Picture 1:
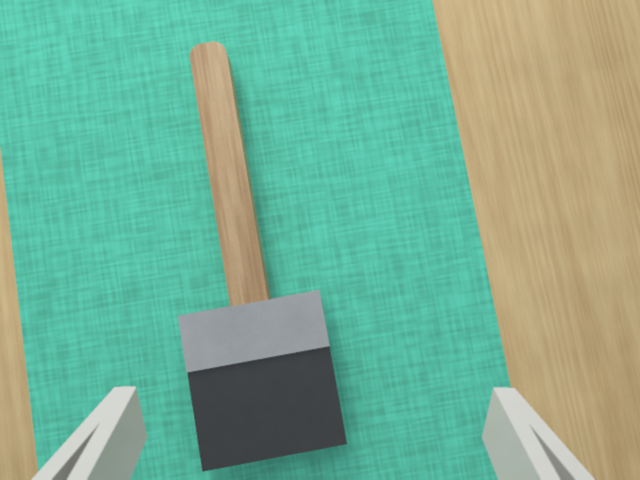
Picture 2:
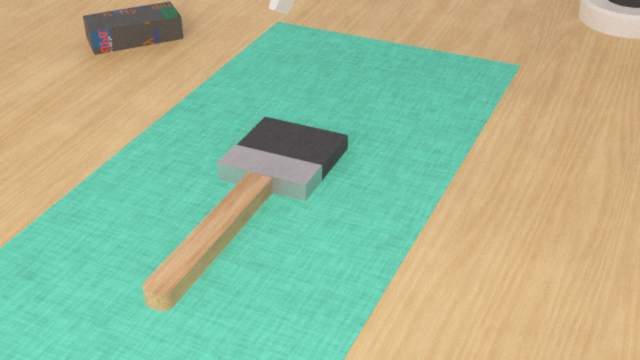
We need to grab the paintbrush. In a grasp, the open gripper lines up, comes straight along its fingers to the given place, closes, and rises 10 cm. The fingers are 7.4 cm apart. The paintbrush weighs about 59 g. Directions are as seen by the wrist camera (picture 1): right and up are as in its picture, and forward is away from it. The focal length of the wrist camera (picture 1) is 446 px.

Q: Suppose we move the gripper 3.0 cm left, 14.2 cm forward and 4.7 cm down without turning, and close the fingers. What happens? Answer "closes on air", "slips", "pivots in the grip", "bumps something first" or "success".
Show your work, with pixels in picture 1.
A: Open fingertips: (191, 397) and (330, 398)
Their height above the table: -2.2 cm
Way in: a finger hits the paintbrush at (332, 446).
Answer: bumps something first
